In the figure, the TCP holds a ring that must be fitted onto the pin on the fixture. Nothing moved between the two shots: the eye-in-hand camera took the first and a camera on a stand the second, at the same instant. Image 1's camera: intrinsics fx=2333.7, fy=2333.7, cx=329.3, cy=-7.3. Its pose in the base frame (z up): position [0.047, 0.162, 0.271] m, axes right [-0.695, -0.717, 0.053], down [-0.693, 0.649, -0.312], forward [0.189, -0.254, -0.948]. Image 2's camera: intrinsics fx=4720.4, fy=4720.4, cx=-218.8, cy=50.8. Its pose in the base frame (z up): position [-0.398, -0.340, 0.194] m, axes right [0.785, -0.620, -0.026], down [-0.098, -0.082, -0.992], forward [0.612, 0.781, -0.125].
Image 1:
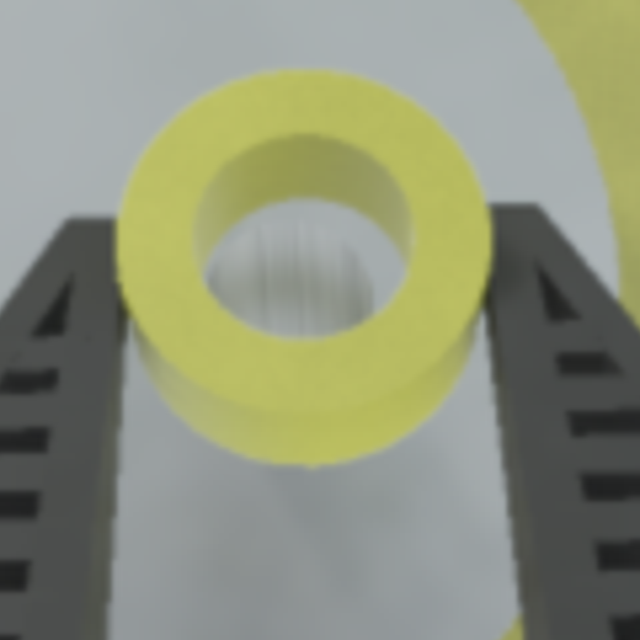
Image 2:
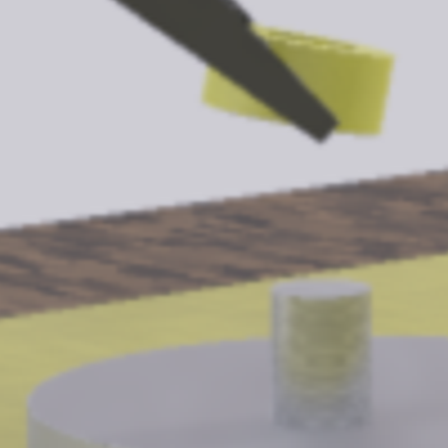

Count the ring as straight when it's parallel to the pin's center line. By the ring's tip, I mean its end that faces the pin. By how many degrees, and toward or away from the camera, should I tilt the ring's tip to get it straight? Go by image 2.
3 degrees, away from the camera.

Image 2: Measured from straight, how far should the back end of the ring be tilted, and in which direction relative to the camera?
3°, toward the camera

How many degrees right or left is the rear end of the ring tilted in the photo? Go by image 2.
11° right.

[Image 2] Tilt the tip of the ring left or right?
Right
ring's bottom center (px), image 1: (305, 296)
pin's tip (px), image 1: (289, 303)
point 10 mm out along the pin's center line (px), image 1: (294, 280)
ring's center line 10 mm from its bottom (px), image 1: (303, 242)
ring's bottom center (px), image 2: (290, 118)
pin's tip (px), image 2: (320, 288)
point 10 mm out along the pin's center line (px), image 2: (320, 218)
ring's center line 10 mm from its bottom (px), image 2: (302, 48)
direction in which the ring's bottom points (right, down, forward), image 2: [-0.17, 0.98, 0.09]
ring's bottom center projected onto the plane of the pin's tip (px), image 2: (292, 288)
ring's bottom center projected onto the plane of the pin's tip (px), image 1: (292, 351)

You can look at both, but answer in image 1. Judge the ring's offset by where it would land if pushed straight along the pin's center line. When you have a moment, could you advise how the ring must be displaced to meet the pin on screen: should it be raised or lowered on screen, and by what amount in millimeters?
Raised, 4 mm

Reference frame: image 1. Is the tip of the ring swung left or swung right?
It's swung right.

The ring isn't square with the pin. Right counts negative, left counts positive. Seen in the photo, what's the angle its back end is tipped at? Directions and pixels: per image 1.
3°
